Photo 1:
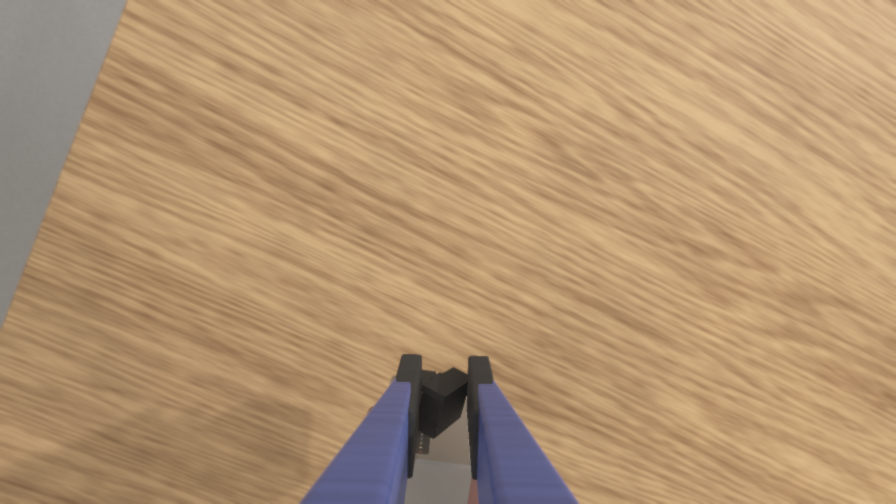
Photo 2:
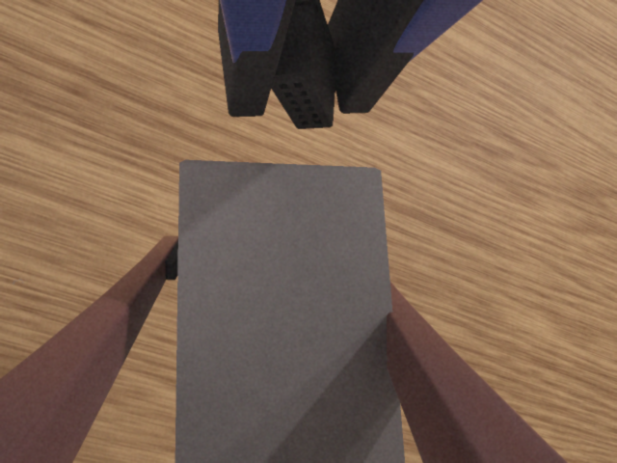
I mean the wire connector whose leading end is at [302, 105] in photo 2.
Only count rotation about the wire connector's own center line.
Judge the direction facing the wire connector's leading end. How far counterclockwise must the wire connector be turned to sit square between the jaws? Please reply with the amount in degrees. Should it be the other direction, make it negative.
-29

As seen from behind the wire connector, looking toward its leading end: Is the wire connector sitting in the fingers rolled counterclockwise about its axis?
no
